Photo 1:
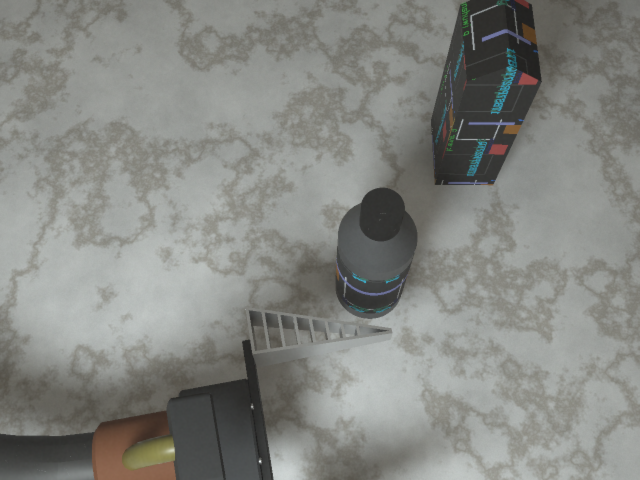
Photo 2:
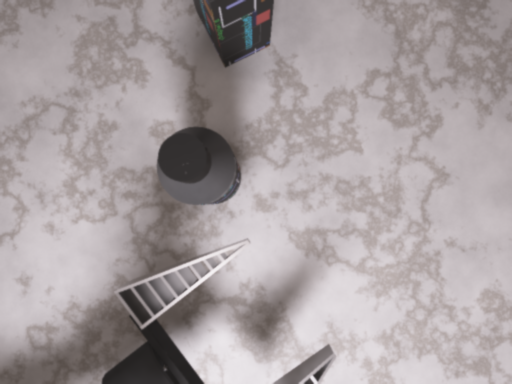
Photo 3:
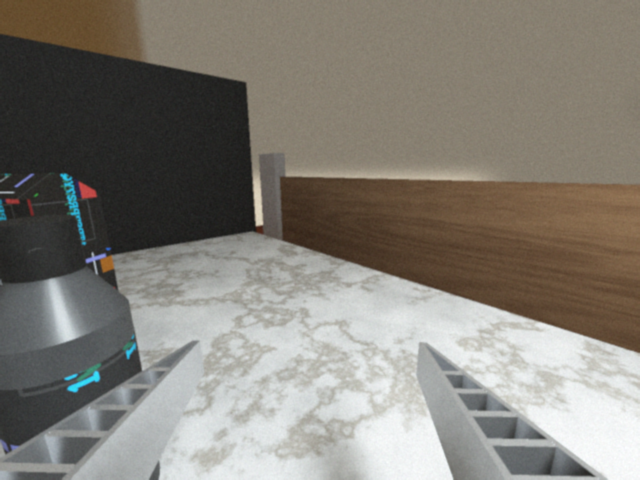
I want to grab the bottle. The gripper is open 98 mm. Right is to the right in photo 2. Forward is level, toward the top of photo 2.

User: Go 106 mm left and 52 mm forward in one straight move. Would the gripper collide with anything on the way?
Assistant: No
